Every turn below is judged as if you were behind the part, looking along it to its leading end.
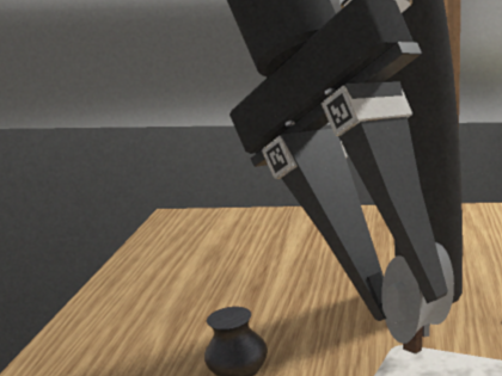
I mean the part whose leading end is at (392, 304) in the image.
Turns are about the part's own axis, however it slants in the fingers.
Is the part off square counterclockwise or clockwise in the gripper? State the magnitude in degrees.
counterclockwise, 31 degrees
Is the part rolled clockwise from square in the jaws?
no
